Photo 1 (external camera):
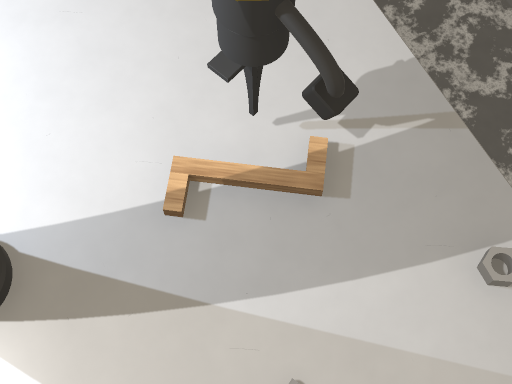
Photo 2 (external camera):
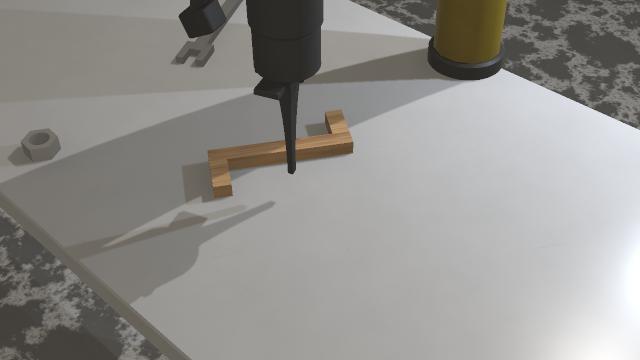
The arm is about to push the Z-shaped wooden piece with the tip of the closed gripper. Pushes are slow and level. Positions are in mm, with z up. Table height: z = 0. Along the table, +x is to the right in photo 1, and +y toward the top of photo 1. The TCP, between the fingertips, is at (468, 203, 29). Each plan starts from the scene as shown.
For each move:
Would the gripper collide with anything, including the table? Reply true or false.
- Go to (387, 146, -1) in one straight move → true
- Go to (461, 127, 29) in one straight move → false
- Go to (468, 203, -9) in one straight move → true
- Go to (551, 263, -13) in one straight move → true
